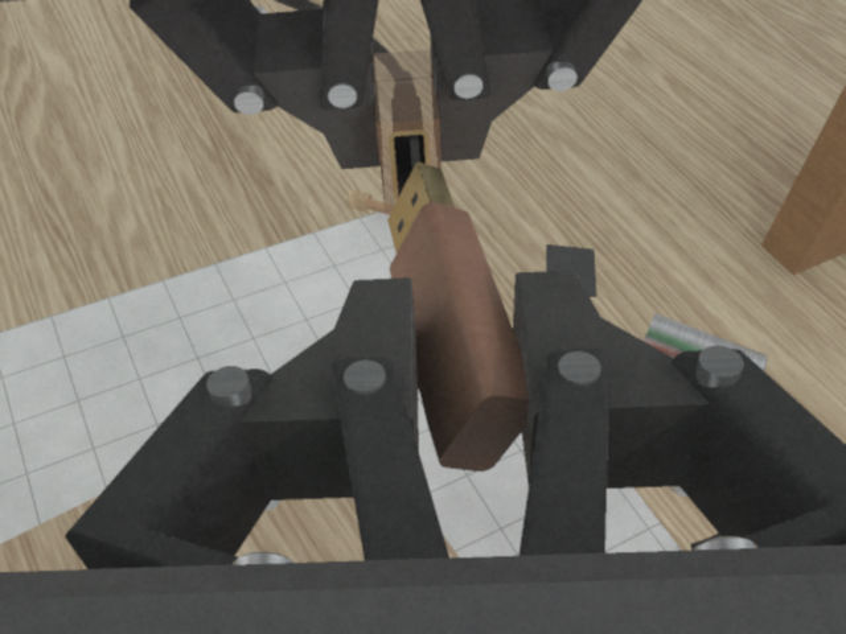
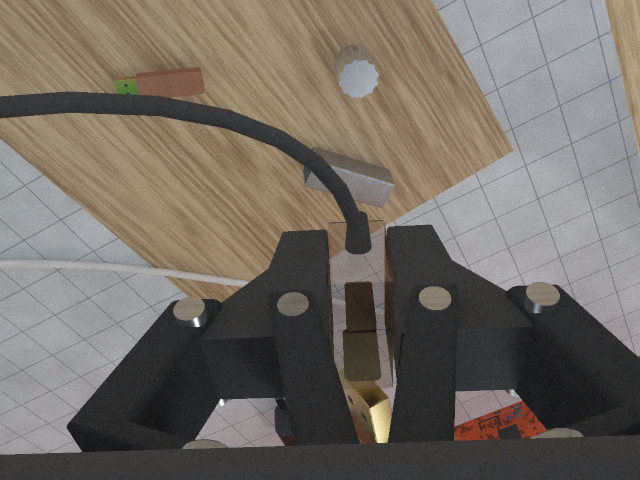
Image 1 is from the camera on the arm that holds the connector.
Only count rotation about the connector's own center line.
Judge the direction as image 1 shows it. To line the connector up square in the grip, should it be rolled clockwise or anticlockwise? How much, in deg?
anticlockwise, 28 degrees
